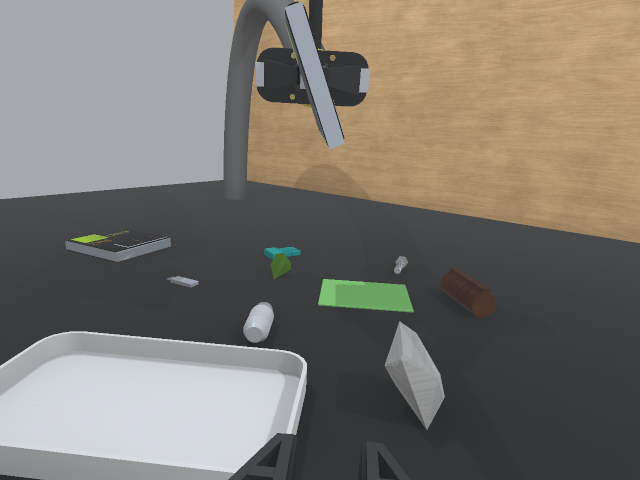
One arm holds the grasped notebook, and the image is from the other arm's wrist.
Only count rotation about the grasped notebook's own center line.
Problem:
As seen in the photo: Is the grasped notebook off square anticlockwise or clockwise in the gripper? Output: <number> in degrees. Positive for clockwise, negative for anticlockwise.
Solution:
-21
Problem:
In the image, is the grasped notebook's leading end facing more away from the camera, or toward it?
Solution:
Toward
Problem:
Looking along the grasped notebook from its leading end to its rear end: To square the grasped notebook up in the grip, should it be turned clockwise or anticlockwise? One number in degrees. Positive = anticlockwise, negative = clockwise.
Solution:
-21
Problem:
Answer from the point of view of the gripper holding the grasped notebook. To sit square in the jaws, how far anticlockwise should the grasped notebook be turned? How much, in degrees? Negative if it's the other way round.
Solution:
21
